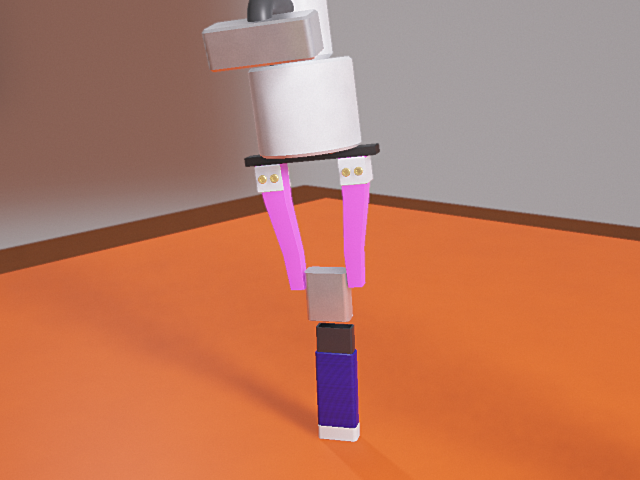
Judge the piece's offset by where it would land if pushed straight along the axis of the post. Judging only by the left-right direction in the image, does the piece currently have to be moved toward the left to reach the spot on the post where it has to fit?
No

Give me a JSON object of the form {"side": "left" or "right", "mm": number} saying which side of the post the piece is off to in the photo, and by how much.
{"side": "left", "mm": 3.1}
